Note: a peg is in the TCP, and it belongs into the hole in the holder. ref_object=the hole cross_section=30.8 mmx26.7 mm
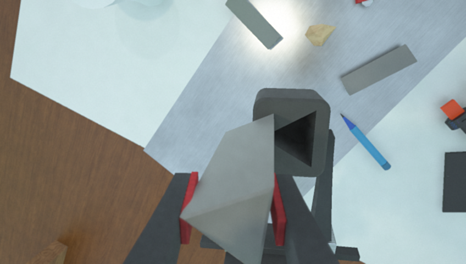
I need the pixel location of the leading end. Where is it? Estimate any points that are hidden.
[255, 135]
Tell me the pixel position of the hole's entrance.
[296, 138]
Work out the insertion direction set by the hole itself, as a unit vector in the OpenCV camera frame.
[0.12, -0.27, 0.95]
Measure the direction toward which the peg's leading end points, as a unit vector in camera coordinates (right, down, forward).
[0.13, -0.28, 0.95]
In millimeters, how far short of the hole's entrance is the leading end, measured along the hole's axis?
0.3 mm
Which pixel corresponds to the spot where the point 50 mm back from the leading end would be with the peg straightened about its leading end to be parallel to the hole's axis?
[248, 175]
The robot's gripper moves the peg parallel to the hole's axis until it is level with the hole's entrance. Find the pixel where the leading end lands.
[255, 135]
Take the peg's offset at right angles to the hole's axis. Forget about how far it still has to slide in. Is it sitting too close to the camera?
Yes
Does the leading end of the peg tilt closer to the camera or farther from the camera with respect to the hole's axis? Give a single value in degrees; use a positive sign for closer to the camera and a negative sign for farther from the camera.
0
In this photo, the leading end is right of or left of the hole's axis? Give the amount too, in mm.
left, 21.2 mm
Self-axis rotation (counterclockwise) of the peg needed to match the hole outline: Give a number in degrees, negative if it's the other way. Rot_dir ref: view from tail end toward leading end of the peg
+6
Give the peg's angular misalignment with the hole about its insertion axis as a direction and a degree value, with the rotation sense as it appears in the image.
clockwise 6 deg
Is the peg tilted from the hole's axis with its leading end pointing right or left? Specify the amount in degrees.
right, 1 degree
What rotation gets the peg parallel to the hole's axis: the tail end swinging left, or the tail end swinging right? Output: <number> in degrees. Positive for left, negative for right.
-1
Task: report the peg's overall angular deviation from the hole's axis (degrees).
1 degree
